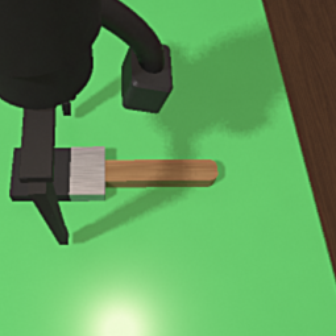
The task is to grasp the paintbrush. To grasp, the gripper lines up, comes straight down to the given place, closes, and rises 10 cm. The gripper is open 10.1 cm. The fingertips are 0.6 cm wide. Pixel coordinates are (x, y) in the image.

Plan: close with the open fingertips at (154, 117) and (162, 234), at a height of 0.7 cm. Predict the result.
It's held firmly, and lifts cleanly.
